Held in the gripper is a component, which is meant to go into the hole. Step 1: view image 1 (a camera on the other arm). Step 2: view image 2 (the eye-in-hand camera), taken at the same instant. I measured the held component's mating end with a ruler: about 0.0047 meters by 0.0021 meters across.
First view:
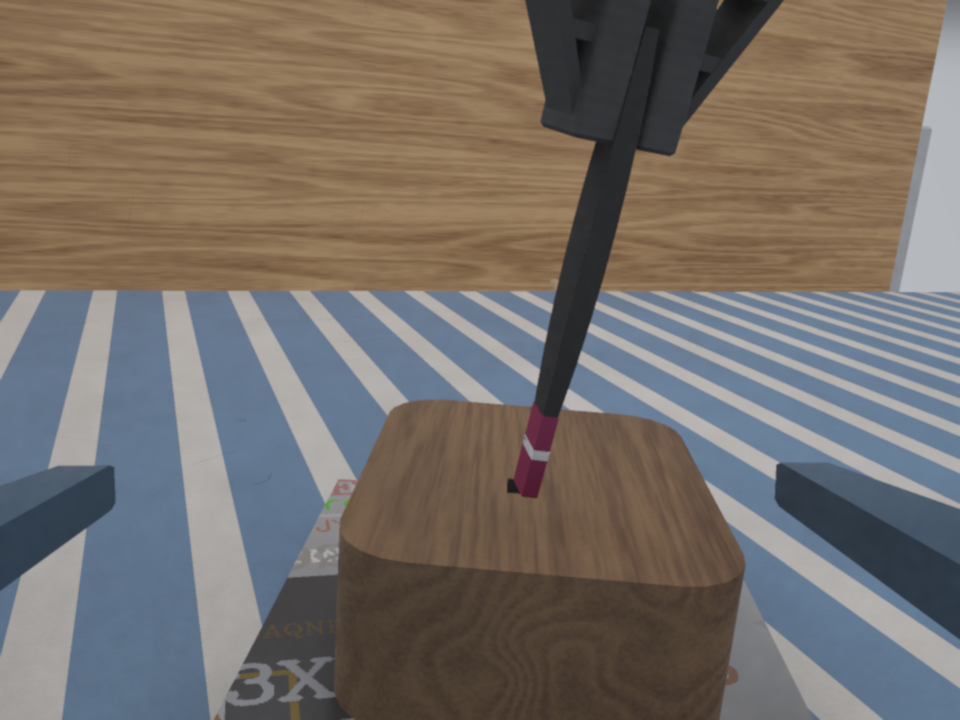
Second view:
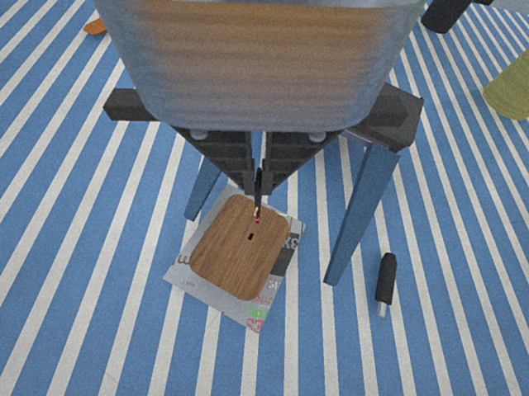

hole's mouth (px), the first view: (516, 486)
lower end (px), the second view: (257, 220)
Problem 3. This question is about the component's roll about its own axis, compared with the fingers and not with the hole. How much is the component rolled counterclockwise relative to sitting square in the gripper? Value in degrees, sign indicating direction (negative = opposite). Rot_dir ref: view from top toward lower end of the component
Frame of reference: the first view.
-12.5
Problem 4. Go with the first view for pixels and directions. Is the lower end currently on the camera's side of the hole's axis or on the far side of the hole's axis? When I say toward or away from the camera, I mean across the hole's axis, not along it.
camera's side
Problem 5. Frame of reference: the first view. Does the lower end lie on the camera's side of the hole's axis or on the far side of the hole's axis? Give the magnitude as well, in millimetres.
11 mm to the camera's side
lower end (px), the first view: (525, 489)
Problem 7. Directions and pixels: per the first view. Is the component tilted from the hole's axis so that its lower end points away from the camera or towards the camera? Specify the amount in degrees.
3.1° away
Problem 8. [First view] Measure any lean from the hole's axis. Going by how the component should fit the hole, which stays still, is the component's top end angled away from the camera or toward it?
The top end is angled 3.1 degrees toward the camera.
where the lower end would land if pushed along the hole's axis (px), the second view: (257, 222)
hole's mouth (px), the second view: (250, 236)
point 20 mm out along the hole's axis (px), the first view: (528, 352)
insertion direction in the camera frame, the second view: [-0.14, 0.42, 0.90]
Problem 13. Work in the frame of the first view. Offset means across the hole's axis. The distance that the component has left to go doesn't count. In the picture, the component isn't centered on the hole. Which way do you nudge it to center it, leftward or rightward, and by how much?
Leftward, 1 mm
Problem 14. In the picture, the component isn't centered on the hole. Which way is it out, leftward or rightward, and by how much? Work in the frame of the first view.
Rightward, 1 mm
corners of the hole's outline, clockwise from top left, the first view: (507, 478), (525, 479), (525, 494), (506, 492)
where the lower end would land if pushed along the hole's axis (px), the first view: (522, 520)
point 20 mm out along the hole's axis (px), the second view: (253, 228)
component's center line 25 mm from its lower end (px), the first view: (572, 308)
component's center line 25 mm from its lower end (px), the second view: (258, 203)
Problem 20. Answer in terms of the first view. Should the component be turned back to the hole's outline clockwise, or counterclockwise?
clockwise
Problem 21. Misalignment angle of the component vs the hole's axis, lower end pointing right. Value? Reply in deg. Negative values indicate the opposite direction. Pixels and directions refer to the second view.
7.6
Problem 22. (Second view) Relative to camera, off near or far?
Far
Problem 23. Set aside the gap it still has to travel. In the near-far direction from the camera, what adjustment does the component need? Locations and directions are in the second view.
Move it nearer the camera.
